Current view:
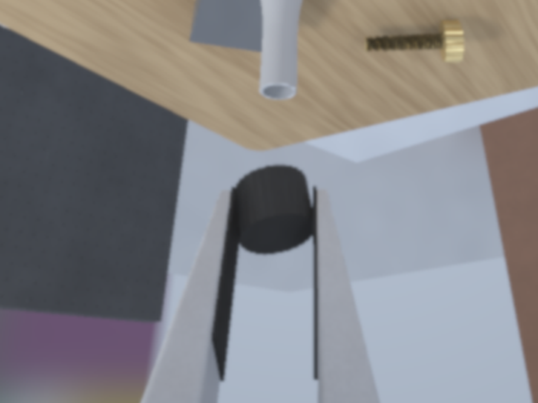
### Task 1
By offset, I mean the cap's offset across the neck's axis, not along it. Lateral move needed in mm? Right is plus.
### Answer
1.0 mm
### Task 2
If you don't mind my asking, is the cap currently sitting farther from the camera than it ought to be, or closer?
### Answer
closer
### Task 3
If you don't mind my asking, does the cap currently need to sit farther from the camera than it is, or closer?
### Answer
farther
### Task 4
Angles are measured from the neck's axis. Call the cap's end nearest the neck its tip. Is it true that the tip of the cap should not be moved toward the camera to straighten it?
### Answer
No
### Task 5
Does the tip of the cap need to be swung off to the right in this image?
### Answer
Yes.
